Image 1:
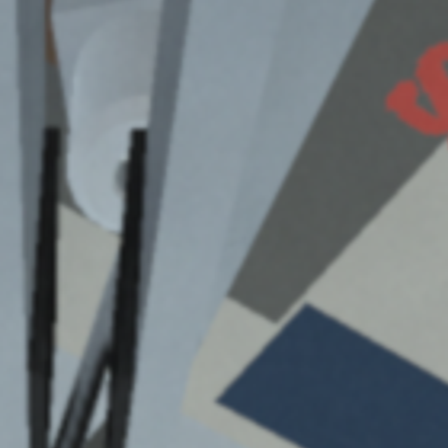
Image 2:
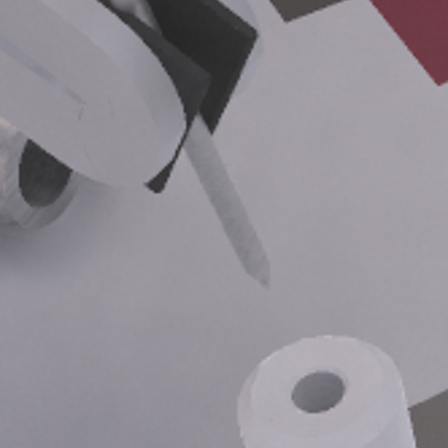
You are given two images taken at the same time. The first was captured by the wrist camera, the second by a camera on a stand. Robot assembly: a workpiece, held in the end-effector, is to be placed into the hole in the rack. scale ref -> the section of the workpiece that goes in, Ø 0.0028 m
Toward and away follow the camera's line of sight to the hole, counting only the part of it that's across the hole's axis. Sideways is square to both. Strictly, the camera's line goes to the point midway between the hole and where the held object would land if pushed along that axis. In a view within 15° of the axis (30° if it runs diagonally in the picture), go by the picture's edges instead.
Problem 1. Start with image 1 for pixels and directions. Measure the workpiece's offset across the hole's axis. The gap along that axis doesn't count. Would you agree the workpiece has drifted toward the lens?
Yes

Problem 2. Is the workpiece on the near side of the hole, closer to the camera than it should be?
Yes

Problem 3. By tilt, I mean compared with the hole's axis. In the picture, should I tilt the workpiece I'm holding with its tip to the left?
Yes

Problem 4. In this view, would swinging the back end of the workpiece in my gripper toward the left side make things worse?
Yes
